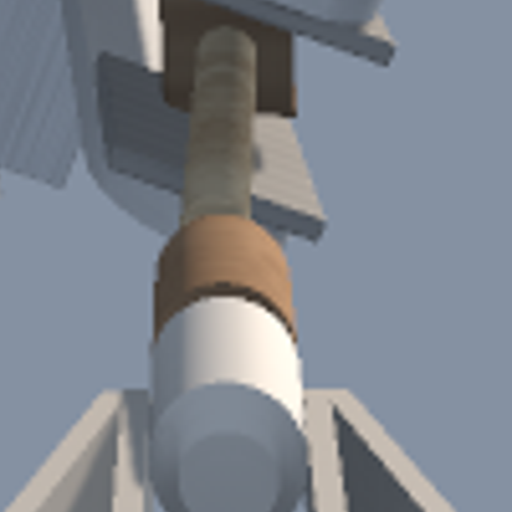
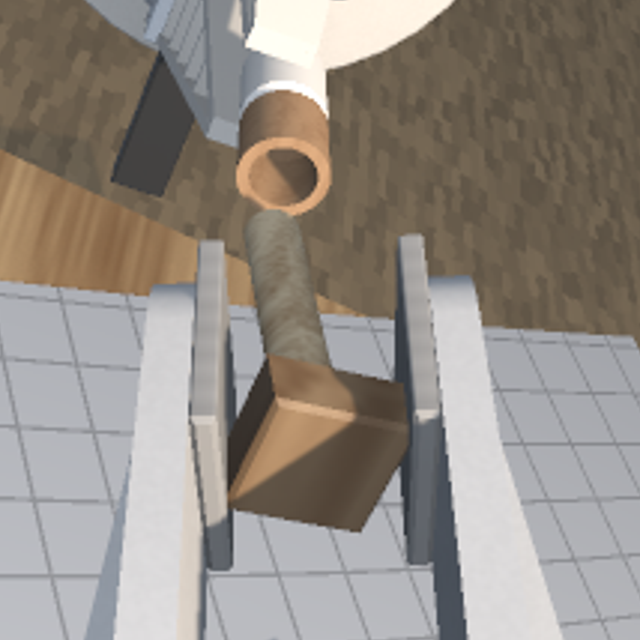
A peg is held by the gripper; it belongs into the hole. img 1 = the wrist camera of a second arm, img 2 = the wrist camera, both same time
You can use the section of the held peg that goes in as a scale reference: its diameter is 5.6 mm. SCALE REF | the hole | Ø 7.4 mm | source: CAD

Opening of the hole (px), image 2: (283, 177)
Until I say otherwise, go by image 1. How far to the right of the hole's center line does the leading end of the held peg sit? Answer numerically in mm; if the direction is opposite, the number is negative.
-0.5
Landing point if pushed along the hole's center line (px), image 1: (215, 296)
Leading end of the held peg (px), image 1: (214, 232)
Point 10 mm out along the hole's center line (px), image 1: (220, 217)
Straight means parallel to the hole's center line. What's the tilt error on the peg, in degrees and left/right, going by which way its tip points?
3.1° left
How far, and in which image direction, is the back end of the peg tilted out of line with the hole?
3.1° to the right
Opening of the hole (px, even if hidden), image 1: (222, 281)
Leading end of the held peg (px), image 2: (271, 231)
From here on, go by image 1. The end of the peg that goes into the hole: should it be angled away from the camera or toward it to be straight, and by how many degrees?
Toward the camera, 6.1°
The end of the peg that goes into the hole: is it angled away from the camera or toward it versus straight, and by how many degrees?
Away from the camera, 6.1°
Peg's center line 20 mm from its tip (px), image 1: (223, 102)
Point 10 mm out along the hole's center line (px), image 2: (283, 231)
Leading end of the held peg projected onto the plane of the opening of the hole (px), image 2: (272, 178)
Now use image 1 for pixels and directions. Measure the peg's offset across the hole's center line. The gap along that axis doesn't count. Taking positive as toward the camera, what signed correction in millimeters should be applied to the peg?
+1.1 mm
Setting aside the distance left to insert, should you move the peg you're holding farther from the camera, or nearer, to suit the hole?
Nearer
